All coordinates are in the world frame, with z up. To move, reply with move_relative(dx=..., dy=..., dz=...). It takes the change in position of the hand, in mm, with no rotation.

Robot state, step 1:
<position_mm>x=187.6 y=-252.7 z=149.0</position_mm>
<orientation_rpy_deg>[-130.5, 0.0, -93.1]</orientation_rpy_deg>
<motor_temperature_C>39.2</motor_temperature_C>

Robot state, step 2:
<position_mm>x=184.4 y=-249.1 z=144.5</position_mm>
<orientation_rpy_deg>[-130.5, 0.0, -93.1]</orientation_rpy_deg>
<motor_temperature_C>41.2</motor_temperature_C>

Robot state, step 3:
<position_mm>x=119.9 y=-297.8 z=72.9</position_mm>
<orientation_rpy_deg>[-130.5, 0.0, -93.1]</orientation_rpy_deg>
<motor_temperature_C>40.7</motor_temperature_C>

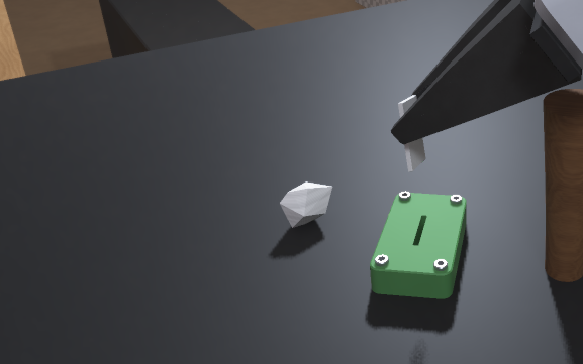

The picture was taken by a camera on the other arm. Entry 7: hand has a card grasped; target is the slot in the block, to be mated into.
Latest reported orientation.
[-130.5, 0.0, -93.1]
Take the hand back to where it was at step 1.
move_relative(dx=67.7, dy=45.1, dz=76.1)
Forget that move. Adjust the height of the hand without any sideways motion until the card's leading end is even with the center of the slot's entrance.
move_relative(dx=0.0, dy=0.0, dz=-37.3)
